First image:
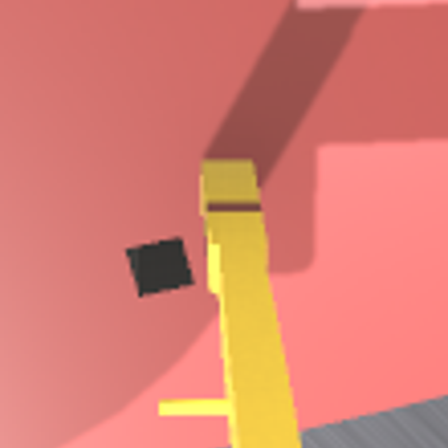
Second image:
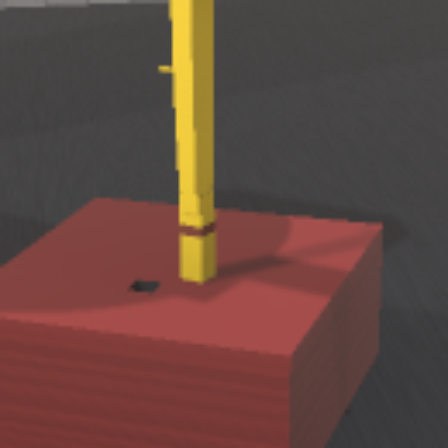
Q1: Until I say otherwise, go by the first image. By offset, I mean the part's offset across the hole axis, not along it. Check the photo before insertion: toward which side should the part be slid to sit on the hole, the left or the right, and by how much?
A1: The left, 6.4 mm
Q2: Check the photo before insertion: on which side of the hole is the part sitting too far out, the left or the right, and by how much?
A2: The right, 6.4 mm
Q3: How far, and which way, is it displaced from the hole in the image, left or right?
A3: 6.4 mm right
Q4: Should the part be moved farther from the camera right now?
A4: Yes
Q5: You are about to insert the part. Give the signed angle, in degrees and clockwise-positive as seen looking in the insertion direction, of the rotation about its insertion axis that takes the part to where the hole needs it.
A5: -12.9°
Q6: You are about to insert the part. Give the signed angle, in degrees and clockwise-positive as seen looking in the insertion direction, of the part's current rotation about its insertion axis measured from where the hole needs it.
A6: +12.9°
